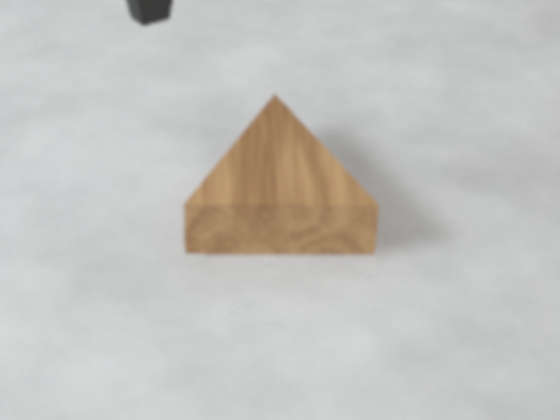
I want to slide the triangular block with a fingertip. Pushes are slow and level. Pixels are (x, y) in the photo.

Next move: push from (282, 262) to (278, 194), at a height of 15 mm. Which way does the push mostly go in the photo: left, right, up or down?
up

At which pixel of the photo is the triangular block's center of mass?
(278, 188)

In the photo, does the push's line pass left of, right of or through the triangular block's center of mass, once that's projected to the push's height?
Through it

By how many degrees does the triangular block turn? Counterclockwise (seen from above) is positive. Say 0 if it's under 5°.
0
